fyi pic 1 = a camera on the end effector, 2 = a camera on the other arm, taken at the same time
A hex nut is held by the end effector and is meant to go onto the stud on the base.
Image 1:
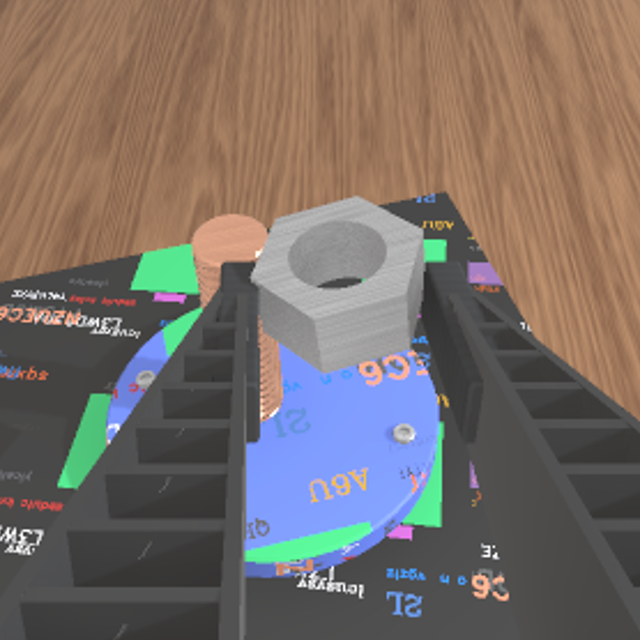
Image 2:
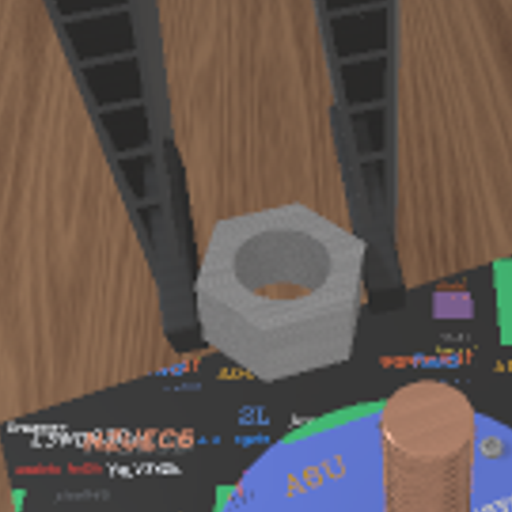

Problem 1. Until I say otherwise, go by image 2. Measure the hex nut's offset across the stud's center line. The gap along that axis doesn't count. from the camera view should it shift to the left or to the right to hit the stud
to the right
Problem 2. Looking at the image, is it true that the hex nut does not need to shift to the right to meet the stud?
No
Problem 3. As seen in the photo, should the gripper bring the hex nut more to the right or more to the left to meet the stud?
It should bring it more to the right.
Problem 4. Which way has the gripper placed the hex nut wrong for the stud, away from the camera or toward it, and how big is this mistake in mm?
Away from the camera, 21.9 mm.
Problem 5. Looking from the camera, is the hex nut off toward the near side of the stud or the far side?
Far side
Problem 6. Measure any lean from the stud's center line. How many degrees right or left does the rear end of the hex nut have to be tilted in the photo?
5° left.
